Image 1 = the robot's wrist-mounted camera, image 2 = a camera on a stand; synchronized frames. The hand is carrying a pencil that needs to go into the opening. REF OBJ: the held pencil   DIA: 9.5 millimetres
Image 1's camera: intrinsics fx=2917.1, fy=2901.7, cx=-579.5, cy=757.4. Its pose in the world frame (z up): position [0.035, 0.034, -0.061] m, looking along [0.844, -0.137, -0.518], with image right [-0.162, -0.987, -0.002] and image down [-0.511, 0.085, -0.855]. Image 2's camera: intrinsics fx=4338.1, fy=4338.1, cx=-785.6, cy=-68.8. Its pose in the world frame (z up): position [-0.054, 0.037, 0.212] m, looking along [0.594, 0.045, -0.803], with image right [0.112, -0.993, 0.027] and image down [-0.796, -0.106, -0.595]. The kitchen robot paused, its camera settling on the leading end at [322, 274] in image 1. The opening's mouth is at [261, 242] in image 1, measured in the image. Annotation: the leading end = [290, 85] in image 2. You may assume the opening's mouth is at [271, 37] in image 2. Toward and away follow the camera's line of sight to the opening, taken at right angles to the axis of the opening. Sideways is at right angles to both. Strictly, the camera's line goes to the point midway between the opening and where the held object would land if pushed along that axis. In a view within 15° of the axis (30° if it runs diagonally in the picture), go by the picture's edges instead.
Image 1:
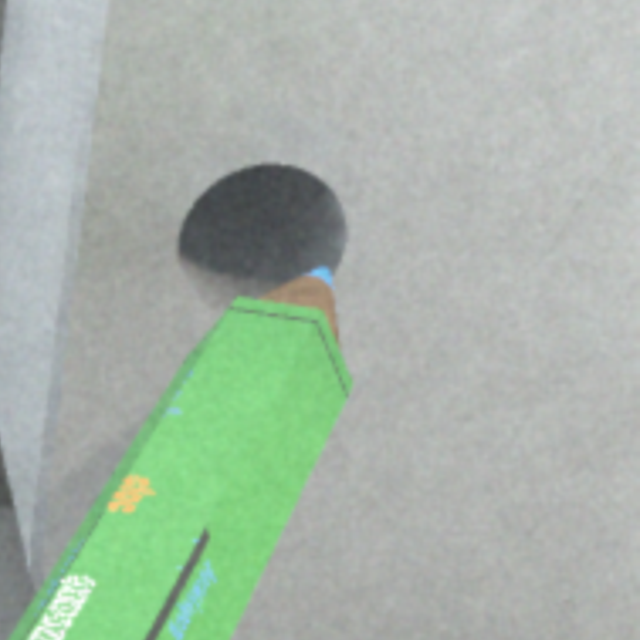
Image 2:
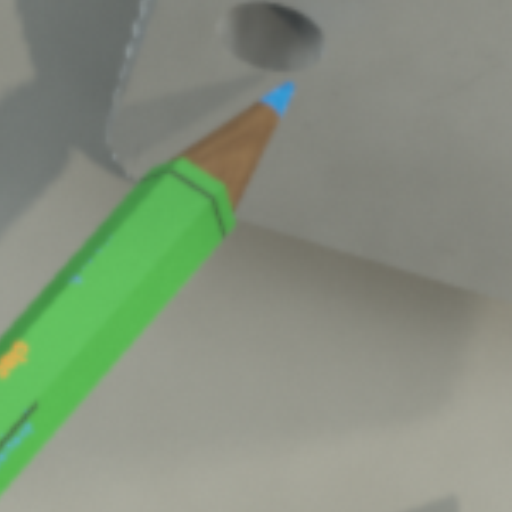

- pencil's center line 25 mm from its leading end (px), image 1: [242, 419]
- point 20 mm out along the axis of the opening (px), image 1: [321, 368]
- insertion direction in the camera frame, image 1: [0.07, -0.52, 0.85]
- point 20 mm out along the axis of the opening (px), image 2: [228, 199]
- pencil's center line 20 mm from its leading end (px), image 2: [177, 214]
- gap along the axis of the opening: 4.9 mm
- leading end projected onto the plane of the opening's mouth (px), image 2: [300, 46]
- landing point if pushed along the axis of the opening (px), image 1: [307, 245]
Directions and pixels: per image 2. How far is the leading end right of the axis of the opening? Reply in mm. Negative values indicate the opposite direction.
2.9
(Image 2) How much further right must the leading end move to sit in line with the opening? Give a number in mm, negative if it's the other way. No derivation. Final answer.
-2.9
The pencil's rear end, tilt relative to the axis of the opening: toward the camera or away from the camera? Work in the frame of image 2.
toward
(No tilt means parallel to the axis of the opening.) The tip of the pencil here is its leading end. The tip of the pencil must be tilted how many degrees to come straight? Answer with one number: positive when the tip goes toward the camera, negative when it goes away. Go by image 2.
+3°
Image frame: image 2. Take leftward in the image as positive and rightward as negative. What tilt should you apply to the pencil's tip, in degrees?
21°
